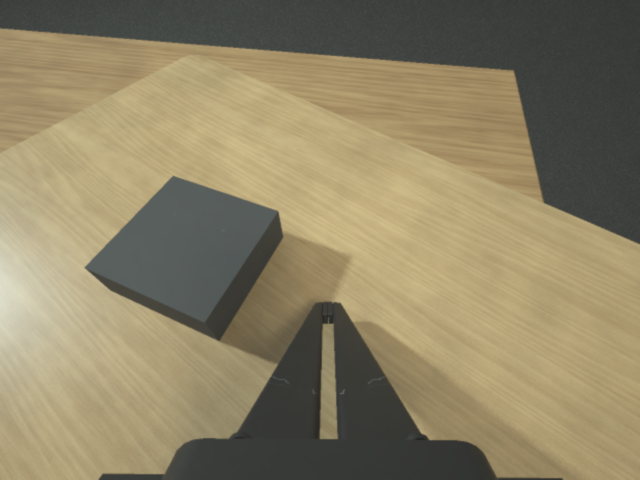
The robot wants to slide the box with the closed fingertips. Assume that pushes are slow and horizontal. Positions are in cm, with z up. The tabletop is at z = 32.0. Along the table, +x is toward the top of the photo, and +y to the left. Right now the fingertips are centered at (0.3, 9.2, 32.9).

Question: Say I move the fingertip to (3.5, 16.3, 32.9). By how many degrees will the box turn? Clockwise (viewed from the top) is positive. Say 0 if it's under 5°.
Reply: 0

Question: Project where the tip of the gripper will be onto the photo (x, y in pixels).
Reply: (204, 255)
